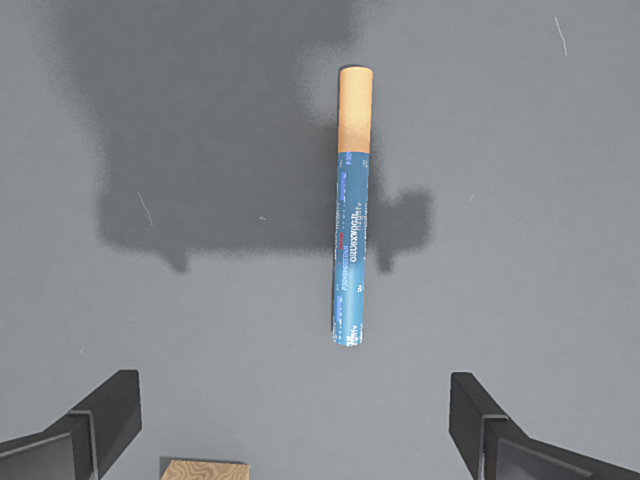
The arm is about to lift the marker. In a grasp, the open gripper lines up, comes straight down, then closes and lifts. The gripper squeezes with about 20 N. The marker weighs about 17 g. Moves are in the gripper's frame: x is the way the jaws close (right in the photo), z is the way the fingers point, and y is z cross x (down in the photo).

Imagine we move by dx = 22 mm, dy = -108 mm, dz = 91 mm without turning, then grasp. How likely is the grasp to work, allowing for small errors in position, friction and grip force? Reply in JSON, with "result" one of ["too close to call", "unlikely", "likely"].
{"result": "likely"}

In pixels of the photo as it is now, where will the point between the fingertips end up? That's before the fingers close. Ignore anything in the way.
[351, 103]
